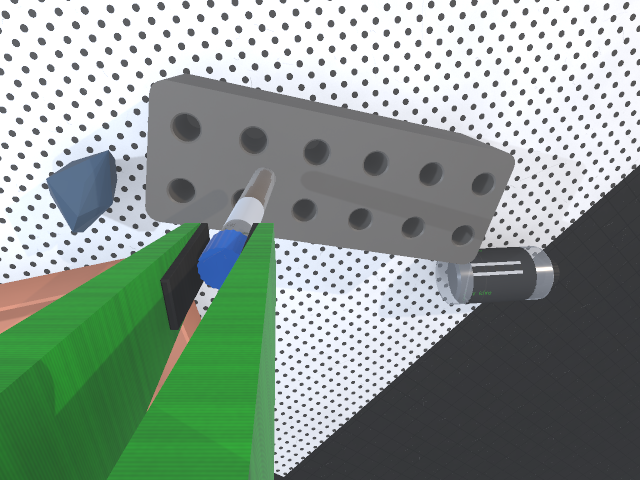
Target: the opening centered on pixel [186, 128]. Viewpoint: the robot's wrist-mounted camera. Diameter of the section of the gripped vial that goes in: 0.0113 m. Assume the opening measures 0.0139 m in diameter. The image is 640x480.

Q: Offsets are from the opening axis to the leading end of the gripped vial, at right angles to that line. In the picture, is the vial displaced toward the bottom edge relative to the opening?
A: Yes
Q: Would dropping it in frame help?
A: No
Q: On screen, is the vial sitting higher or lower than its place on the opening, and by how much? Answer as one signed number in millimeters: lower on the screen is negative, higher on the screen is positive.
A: -22.0 mm
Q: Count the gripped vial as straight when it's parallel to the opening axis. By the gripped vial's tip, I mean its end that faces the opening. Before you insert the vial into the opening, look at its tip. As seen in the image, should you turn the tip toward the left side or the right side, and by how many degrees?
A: The left side, 7.3 degrees
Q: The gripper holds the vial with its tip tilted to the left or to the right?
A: The tip is tilted to the right.
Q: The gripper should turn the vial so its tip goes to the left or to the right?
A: So the tip goes to the left.
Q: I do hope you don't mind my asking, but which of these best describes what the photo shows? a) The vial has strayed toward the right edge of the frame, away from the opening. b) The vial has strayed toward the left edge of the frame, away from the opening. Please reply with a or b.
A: a
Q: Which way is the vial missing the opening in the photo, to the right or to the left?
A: It's missing it to the right.
